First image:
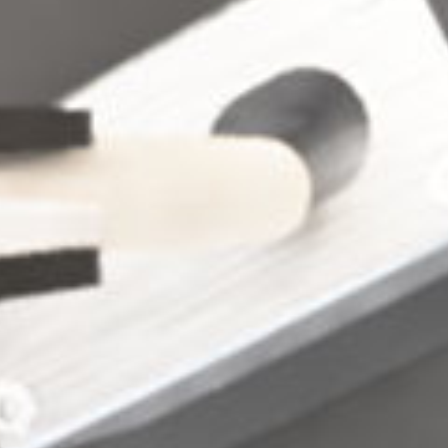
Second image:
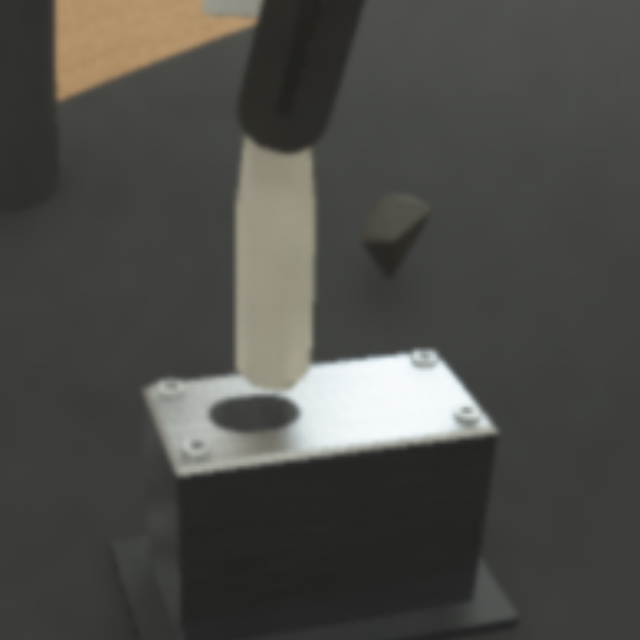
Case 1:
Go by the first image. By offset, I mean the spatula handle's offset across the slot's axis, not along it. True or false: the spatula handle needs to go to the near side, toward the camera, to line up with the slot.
True
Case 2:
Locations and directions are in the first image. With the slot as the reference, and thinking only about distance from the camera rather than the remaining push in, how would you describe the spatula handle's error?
Further from the camera than the target
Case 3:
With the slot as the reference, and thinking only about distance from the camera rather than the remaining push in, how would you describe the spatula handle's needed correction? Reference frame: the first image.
Closer to the camera
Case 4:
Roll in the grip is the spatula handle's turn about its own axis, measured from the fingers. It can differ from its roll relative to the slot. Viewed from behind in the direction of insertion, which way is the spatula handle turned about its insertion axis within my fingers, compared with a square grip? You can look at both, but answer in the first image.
Clockwise
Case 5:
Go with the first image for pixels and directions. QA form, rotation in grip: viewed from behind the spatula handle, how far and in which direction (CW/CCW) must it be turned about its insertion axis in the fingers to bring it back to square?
7.9° CCW
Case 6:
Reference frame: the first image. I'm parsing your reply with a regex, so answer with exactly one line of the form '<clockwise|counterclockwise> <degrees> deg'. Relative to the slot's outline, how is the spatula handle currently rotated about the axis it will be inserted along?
clockwise 31.4 deg
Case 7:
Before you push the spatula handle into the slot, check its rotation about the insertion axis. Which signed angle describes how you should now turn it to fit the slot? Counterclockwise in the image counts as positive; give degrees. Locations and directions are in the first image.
+31.4°
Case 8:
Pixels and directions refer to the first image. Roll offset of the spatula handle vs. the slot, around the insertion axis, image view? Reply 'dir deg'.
cw 31.4
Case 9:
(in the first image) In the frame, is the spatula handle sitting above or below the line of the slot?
Below
